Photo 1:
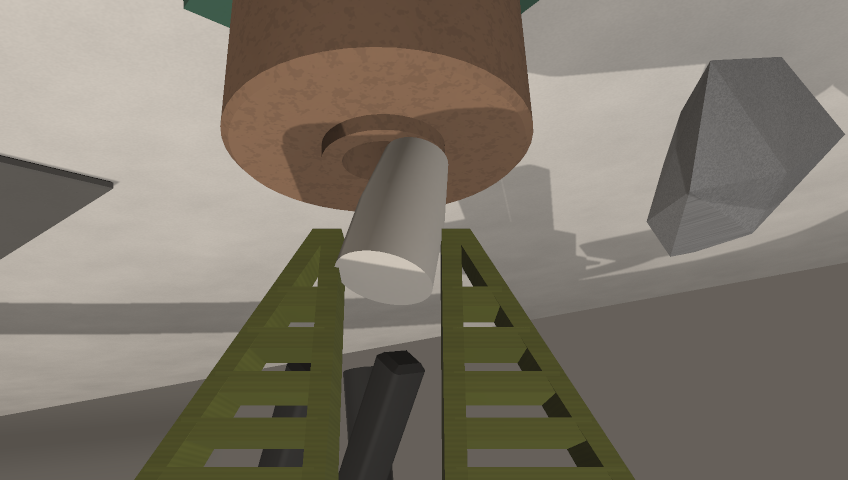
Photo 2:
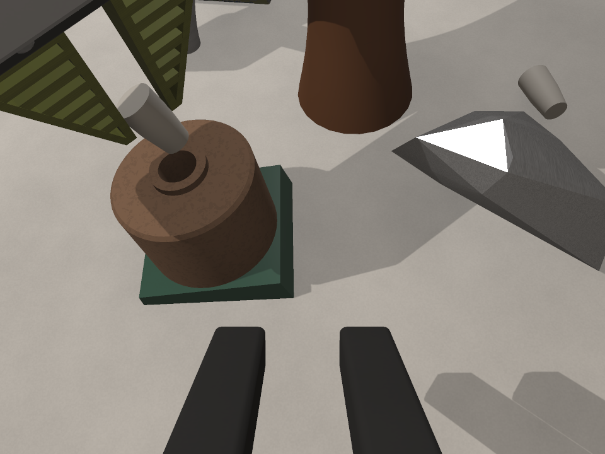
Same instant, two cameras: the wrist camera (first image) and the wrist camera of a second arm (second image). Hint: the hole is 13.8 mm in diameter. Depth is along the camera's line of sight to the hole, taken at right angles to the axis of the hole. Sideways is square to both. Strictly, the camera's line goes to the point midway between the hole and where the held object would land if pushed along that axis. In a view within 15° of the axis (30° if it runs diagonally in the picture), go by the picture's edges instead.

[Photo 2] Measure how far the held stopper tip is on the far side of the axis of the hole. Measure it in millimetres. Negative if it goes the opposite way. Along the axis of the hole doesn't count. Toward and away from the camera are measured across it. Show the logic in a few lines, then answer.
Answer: Photo 2: tip at (176, 141), hole at (177, 166)
Photo 1: tip at (416, 159), hole at (383, 162)
Let g be the gap along the axis, d the offset away from photo 2's camera, and s the offset to the right in photo 2
s ≈ 4.2 mm
In photo 2 it looks 7.3 mm out along the axis: 0.7 g + 0.72 d - 0.01 s = 7.3
In photo 1 it looks -0.3 mm out along the axis: 0.88 g - 0.48 d + 0.06 s = -0.3
Solving: g = 3.2 mm, d = 7.1 mm
Final answer: +7.1

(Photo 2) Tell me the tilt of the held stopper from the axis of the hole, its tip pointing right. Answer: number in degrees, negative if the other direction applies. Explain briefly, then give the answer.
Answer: Tip at (176, 141)
20 mm back along its center line: (136, 104)
If it were straight, that would be at (153, 100)
The difference has a component of 16.5 px left
At about 3.17 px/mm, that's 16.5 / 3.17 = 5.2 mm
Its back end leans asin(5.2 / 20) = 15° that way, so its tip points right
Final answer: +15

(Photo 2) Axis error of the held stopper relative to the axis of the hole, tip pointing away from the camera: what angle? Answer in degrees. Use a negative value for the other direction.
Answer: -10
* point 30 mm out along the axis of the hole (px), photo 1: (385, 338)
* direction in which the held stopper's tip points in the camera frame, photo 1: [0.20, -0.81, 0.55]
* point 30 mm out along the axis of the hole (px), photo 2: (140, 105)
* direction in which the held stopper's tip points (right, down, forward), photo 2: [0.48, 0.48, 0.74]
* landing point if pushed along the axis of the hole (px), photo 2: (180, 147)
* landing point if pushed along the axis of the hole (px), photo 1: (415, 142)

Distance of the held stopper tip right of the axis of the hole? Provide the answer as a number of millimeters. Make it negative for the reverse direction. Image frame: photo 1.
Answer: +5.2

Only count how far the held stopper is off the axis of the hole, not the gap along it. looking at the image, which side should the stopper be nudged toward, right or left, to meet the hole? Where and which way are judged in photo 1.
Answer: left
